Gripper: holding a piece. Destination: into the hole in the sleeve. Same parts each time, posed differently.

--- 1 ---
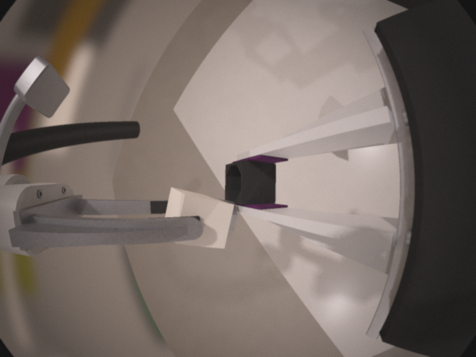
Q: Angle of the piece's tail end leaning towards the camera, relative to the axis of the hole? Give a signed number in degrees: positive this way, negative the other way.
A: 3
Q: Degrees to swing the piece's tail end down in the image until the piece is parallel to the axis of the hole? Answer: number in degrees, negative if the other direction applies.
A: 12
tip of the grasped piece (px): [228, 219]
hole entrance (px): [232, 182]
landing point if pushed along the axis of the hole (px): [233, 218]

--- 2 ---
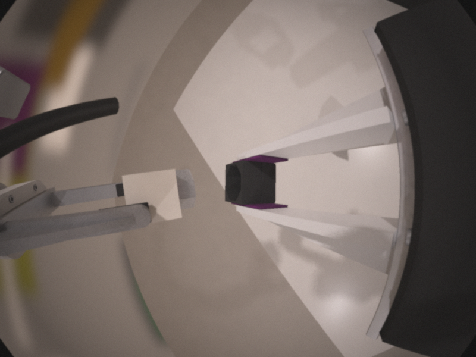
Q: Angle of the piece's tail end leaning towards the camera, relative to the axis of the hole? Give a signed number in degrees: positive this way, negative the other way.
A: 3
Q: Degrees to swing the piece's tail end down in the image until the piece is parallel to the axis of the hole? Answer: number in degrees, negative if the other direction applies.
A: -9
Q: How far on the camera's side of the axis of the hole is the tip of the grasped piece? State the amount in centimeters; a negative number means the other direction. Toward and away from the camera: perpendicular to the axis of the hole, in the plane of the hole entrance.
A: -0.28
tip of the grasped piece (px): [190, 187]
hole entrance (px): [232, 182]
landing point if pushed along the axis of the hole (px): [231, 188]

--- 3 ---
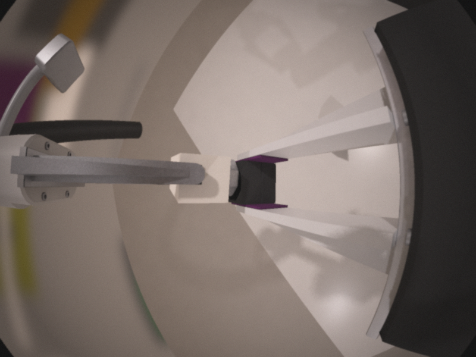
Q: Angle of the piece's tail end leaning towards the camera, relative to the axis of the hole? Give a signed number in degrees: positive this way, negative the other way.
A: 0
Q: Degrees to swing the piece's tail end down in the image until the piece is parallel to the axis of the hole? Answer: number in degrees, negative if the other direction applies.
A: 0
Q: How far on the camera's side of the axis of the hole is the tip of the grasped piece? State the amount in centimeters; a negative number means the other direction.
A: 0.00
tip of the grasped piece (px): [230, 177]
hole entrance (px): [232, 182]
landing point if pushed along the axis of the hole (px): [232, 177]

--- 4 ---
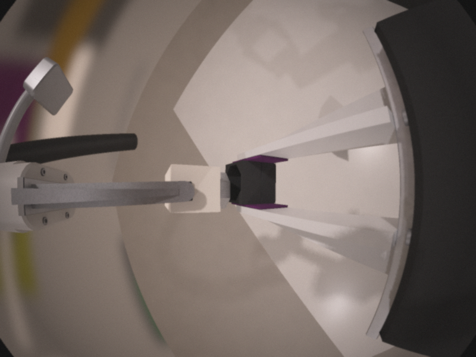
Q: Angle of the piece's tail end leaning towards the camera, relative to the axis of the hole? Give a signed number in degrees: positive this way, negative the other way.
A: 0
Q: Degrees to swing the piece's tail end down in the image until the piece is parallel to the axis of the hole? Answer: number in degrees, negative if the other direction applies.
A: 0
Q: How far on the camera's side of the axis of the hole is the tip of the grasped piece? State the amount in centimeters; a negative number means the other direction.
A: -0.38
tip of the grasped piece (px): [223, 190]
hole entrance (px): [232, 182]
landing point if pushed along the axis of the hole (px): [230, 190]

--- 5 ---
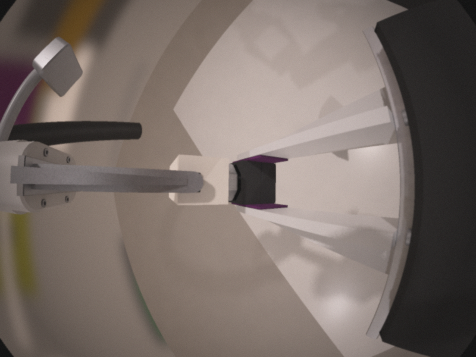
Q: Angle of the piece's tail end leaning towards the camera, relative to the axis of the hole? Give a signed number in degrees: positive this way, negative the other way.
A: 0
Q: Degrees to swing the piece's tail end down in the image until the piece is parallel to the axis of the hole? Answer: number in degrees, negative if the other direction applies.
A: 0
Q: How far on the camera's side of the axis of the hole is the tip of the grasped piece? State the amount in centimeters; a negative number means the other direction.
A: 0.00
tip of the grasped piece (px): [229, 182]
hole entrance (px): [232, 182]
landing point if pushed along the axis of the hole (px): [232, 182]

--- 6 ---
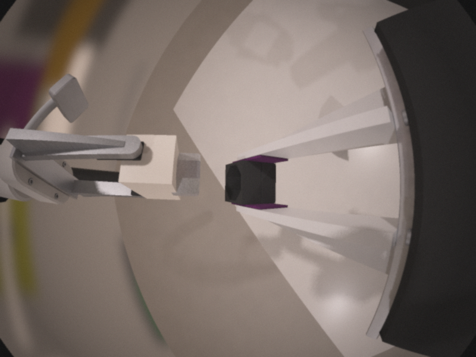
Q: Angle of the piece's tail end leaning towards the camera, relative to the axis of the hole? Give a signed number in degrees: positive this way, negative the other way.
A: -12
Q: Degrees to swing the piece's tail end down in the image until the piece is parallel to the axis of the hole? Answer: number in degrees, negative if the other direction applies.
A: 0
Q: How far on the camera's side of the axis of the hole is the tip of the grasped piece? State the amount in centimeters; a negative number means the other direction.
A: 0.64
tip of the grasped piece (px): [199, 175]
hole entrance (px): [232, 182]
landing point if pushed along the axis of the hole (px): [236, 176]

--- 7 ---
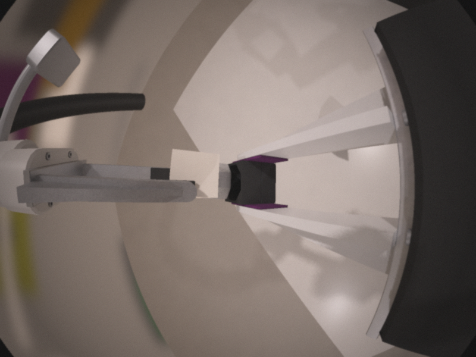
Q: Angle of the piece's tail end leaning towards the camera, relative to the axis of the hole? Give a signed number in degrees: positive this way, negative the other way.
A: -4
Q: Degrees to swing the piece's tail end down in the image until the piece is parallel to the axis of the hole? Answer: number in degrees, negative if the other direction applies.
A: 3
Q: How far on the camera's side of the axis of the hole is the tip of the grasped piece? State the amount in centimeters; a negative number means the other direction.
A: -0.50
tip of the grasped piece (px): [225, 182]
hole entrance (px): [232, 182]
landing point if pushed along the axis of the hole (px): [230, 182]

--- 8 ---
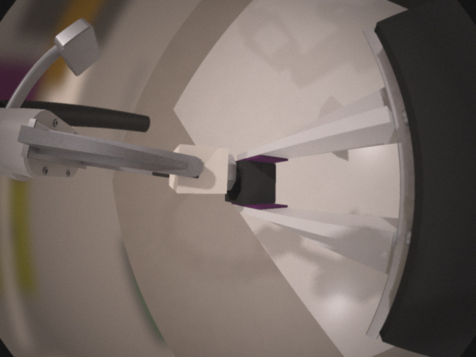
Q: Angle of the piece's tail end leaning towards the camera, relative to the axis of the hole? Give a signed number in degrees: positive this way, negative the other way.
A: 0
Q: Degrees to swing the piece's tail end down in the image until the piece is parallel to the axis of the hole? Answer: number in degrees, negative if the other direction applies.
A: 0
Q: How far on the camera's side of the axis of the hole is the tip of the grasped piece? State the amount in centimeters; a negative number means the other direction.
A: -0.24
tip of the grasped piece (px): [229, 172]
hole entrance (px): [232, 182]
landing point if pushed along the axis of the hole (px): [231, 172]
